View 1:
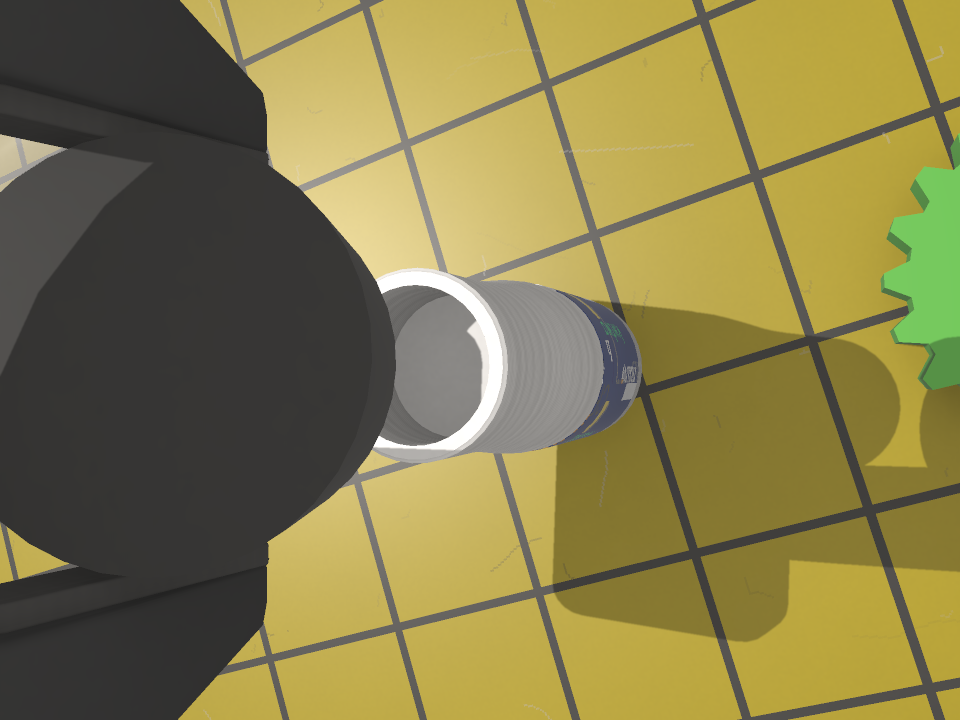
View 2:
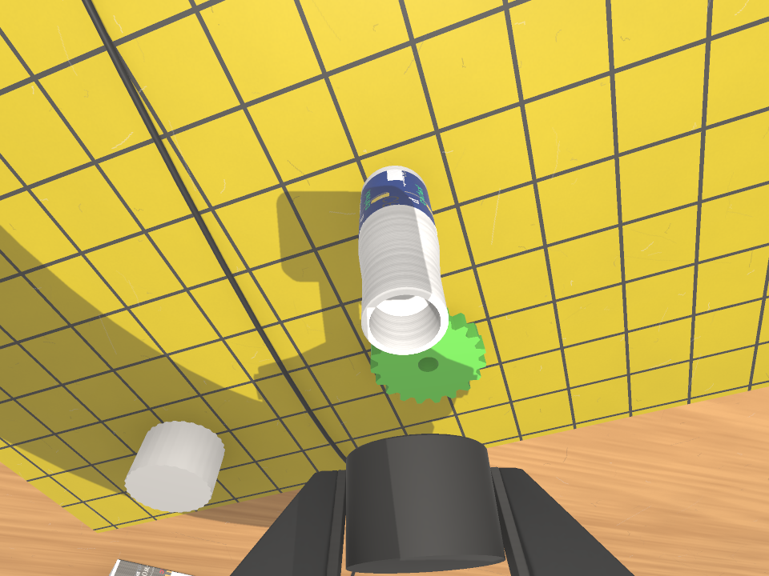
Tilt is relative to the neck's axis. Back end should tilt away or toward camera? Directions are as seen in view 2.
toward
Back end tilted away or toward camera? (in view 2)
away
